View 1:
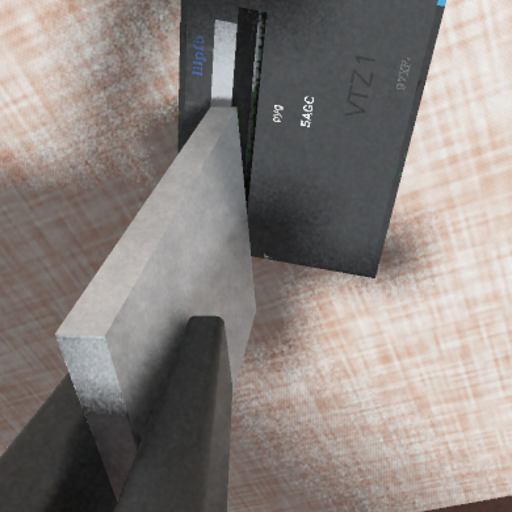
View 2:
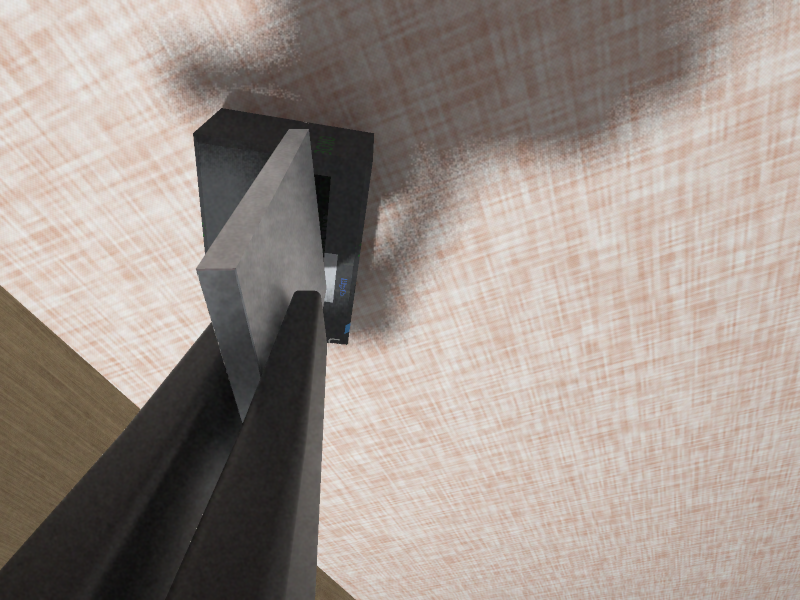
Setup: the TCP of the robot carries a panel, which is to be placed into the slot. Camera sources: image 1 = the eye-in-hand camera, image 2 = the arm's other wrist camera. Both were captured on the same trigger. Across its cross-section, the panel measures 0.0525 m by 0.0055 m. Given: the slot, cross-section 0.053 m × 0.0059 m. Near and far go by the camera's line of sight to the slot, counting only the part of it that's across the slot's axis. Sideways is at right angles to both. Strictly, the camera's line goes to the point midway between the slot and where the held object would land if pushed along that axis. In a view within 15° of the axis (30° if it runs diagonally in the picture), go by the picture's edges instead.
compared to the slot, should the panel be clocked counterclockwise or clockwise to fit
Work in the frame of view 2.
clockwise
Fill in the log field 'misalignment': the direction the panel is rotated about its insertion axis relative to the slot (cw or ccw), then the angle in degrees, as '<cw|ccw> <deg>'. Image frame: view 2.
ccw 10
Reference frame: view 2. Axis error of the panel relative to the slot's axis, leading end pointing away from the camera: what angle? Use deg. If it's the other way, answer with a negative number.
2
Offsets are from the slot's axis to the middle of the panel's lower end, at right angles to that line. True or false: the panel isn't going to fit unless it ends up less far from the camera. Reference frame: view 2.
False
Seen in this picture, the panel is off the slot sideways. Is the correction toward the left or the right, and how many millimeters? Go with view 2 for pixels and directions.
Toward the right, 5 mm
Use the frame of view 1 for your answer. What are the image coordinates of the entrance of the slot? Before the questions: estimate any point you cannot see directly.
(242, 135)
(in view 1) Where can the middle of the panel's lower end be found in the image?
(236, 219)
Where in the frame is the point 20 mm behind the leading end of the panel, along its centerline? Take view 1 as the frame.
(218, 264)
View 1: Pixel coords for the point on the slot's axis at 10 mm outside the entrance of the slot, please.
(233, 150)
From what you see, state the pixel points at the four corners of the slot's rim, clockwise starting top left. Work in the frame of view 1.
(238, 6), (266, 12), (244, 237), (222, 233)
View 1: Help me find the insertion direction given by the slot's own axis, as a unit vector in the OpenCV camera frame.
[0.06, -0.59, 0.81]
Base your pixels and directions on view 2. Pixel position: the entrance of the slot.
(316, 247)
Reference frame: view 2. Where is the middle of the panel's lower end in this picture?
(309, 216)
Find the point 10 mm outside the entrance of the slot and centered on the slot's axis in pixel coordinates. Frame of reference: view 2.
(312, 262)
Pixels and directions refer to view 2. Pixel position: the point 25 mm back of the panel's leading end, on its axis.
(297, 255)
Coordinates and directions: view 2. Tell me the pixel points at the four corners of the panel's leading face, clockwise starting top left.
(289, 128), (309, 128), (326, 287), (310, 287)
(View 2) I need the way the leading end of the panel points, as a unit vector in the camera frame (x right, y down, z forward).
[-0.03, -0.57, 0.82]
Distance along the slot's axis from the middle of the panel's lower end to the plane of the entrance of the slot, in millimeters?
10 mm
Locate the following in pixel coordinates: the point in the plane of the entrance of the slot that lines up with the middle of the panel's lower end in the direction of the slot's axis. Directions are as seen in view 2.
(313, 203)
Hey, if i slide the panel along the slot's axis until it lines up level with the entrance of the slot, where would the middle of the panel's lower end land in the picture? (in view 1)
(243, 202)
